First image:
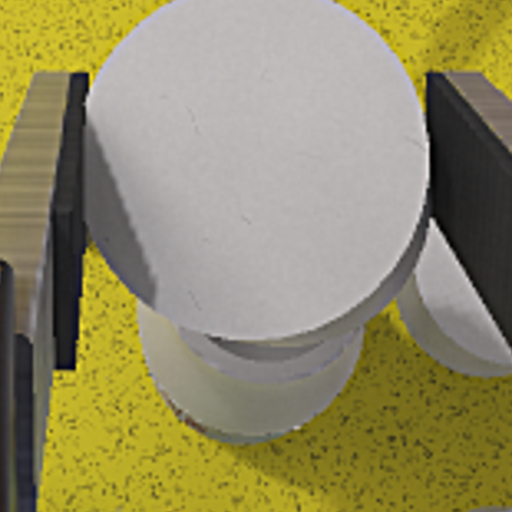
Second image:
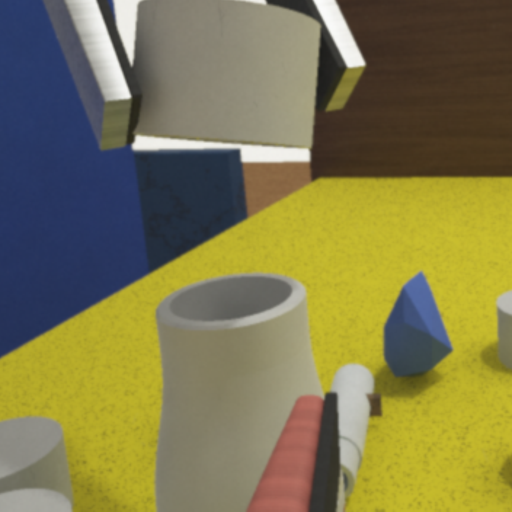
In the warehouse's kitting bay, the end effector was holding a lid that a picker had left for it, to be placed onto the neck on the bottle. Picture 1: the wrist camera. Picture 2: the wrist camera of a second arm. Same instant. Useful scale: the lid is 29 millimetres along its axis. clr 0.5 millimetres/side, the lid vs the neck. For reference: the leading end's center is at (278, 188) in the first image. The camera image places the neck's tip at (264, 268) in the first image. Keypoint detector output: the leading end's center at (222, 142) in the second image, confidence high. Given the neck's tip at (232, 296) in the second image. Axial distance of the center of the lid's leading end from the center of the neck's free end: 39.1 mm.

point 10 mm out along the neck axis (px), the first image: (267, 257)
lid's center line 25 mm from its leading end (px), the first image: (250, 156)
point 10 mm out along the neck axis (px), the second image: (227, 258)
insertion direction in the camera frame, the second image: [0.06, 0.98, 0.18]
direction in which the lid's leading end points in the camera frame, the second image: [-0.07, 1.00, -0.01]
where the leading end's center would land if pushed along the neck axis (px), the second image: (238, 301)
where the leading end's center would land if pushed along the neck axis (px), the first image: (261, 244)
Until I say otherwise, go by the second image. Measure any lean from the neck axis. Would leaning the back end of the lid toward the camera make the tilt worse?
No
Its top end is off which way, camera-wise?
Away from the camera.
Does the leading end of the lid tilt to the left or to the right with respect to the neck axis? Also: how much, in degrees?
left, 10 deg
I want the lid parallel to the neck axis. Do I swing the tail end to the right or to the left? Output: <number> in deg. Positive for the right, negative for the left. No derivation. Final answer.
-10
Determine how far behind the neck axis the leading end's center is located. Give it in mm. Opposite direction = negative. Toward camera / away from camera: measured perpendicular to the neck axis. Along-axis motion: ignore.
-3.7
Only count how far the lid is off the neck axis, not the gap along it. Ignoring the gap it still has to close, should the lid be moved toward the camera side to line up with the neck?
No
